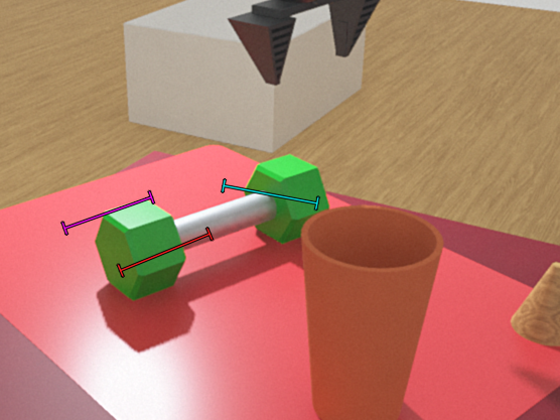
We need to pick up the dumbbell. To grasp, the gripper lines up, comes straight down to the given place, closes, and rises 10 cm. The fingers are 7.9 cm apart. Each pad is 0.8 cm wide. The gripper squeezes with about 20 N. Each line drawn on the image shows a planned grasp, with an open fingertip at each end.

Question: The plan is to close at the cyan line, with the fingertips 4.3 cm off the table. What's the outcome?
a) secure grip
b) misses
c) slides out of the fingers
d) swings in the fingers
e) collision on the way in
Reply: c
